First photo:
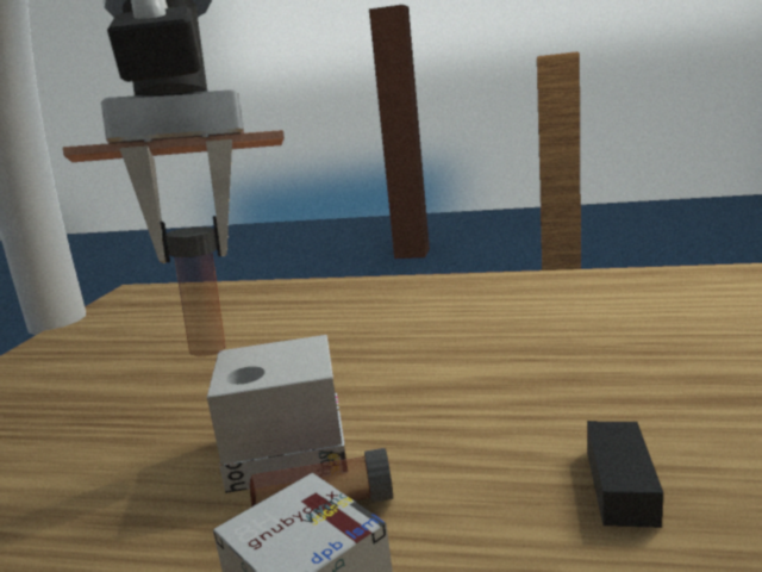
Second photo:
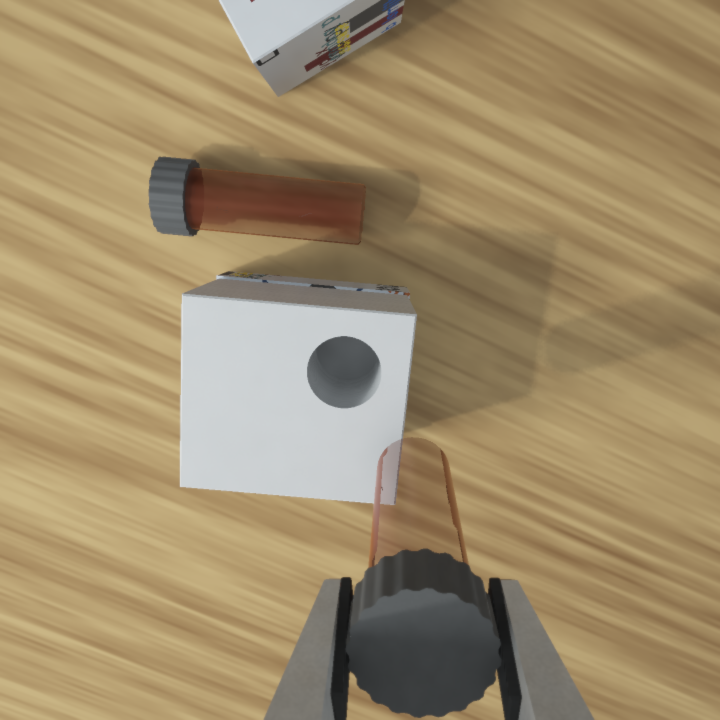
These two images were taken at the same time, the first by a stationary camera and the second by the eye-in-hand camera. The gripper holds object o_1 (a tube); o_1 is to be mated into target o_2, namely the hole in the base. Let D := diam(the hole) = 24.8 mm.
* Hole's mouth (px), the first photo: [245, 375]
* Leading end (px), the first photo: [207, 350]
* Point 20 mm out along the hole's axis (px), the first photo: [239, 346]
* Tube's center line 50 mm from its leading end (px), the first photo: [197, 278]
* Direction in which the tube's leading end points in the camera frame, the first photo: [0.06, 0.95, 0.30]
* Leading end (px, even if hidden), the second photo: [413, 469]
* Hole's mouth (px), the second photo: [344, 372]
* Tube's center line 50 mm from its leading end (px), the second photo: [417, 560]
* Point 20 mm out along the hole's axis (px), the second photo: [341, 390]
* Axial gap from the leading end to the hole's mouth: 9.0 mm
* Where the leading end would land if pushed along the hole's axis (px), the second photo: [411, 458]
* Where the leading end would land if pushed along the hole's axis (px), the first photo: [210, 362]
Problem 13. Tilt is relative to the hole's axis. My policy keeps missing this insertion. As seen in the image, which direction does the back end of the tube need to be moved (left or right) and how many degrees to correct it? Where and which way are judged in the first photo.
Left, 3 degrees
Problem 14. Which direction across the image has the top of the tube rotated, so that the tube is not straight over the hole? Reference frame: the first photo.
Right
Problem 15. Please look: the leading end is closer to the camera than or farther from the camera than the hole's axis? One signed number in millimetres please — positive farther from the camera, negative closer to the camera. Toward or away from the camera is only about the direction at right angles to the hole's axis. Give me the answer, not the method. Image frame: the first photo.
32.2
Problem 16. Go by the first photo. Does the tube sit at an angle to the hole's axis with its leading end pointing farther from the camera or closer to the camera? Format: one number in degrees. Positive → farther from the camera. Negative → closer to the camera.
0
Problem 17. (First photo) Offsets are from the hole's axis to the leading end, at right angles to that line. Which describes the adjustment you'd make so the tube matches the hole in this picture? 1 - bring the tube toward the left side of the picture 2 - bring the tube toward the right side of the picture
2
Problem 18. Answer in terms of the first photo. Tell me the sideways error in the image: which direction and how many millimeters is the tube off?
Left, 20.2 mm
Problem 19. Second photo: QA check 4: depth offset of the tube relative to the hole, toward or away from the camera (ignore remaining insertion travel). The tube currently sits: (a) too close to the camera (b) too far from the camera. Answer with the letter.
b
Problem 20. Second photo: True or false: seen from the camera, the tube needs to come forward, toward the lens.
True
